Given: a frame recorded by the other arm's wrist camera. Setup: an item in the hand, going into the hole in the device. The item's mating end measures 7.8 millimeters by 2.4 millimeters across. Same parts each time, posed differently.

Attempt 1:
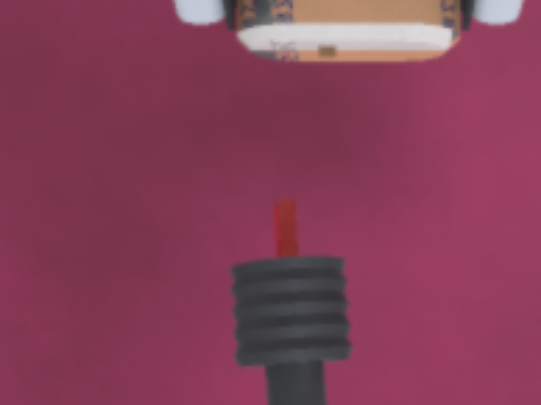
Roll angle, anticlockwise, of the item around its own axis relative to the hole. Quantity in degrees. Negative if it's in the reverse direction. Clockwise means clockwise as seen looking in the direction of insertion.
-10
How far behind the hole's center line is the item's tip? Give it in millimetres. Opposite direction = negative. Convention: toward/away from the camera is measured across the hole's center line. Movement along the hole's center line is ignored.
-2.4
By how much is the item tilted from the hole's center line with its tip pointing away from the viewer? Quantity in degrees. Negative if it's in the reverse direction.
+8
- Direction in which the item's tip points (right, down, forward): [-0.08, -0.98, 0.19]

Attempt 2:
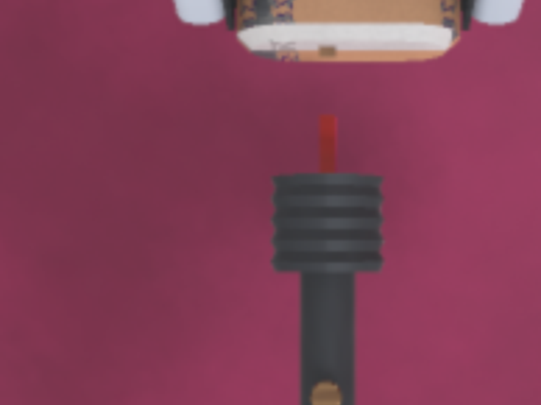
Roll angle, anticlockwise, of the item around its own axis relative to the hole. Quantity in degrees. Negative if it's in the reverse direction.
0
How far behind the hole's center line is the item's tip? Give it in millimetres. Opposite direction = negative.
0.0
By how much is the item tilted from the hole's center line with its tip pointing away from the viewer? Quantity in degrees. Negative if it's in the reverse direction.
0
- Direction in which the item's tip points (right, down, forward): [0.00, -1.00, 0.05]

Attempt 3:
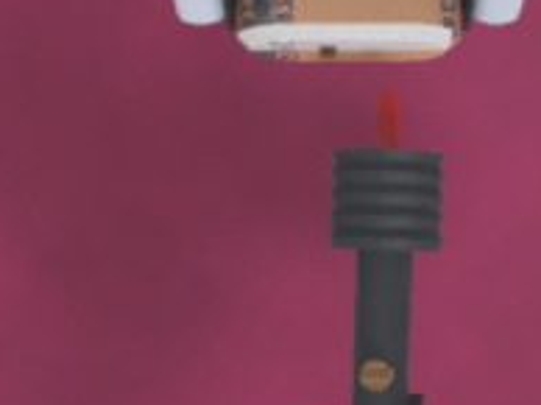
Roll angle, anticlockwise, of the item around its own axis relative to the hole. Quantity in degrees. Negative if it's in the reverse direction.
+8
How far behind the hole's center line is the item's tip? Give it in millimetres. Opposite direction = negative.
-1.7
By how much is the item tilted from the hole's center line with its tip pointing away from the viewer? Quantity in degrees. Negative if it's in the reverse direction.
0
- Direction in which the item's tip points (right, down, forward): [0.04, -1.00, 0.05]

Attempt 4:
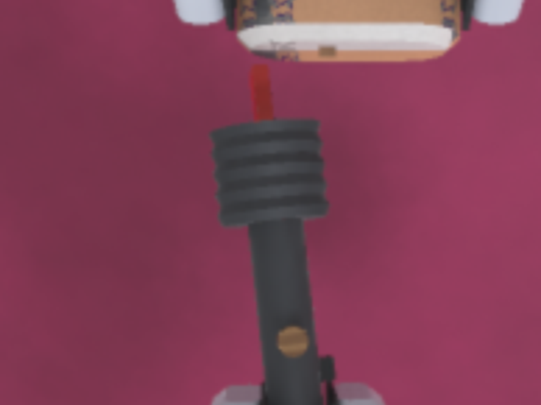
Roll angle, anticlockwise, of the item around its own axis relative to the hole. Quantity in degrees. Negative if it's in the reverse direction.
-9
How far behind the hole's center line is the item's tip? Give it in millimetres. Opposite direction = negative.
+0.8
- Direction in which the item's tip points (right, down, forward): [-0.11, -0.99, 0.05]
